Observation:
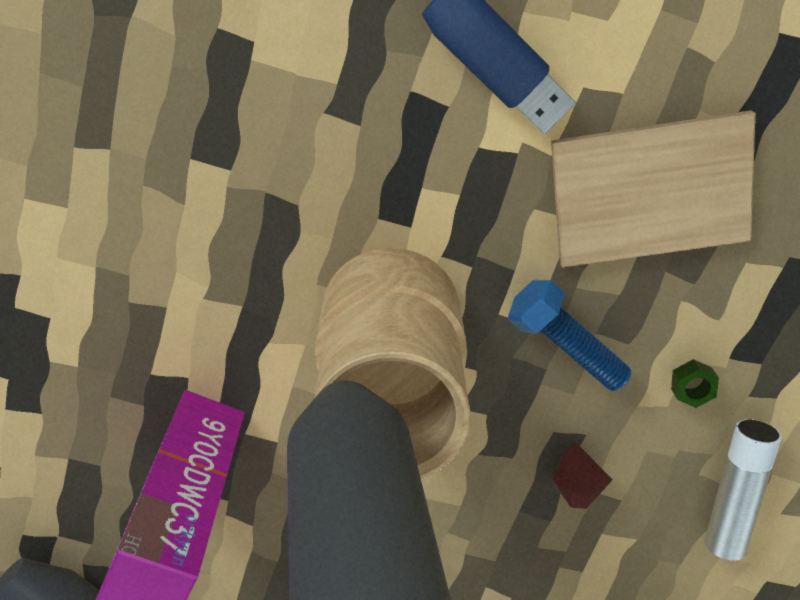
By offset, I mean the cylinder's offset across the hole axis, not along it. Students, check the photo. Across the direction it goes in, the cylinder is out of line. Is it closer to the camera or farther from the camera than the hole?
Closer
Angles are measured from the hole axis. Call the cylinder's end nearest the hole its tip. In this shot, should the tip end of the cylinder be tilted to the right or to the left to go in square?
It should be tilted to the right.
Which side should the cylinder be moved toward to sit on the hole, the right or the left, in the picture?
right
